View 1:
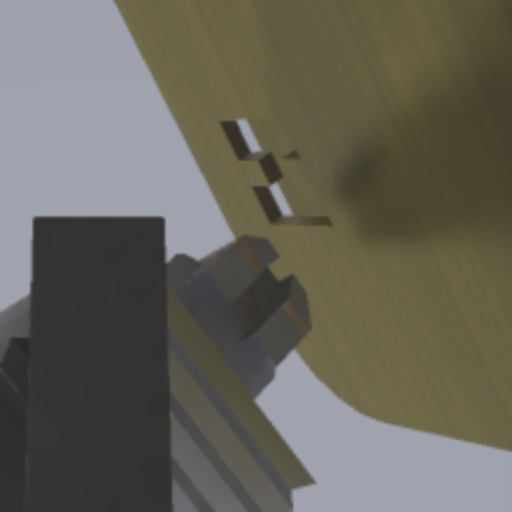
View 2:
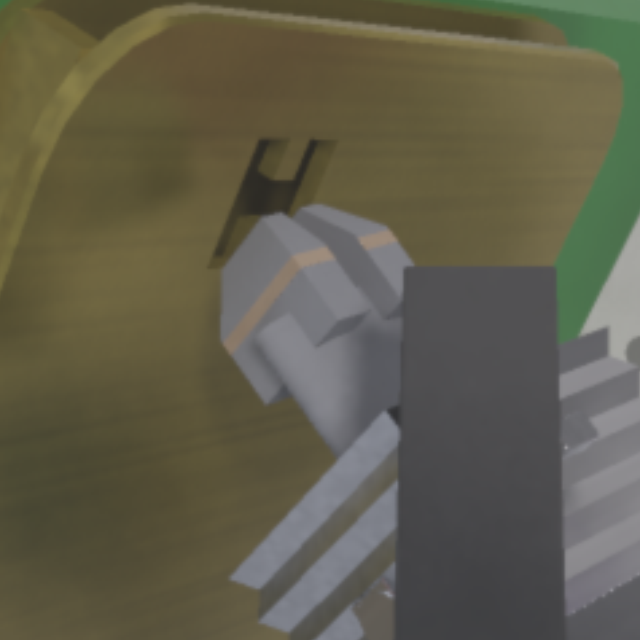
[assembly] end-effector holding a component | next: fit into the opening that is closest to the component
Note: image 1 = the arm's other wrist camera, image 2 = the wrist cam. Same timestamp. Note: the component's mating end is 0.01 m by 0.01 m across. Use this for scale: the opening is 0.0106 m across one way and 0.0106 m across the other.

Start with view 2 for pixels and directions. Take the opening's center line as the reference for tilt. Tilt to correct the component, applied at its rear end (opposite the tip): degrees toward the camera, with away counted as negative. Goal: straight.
7°
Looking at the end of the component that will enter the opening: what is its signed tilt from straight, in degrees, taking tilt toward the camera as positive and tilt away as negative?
7°
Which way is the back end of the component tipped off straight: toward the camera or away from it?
The back end is tipped away from the camera.
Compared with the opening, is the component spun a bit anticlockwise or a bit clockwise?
anticlockwise
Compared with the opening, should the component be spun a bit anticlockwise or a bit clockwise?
clockwise
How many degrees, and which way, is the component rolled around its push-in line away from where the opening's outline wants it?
12° counterclockwise.
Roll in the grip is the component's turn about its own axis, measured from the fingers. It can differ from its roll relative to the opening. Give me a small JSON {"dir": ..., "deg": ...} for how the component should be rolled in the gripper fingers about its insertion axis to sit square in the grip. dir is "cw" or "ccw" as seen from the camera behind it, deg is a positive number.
{"dir": "ccw", "deg": 32}
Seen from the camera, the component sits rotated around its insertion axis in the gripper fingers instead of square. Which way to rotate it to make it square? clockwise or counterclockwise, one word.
counterclockwise
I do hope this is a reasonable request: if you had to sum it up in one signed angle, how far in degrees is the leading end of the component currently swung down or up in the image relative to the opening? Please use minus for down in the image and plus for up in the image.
+20°
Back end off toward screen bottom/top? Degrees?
Toward screen bottom, 20°
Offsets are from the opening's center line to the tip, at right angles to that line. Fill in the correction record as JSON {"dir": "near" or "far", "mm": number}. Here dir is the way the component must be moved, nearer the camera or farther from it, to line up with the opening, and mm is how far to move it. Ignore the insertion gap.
{"dir": "far", "mm": 7.0}
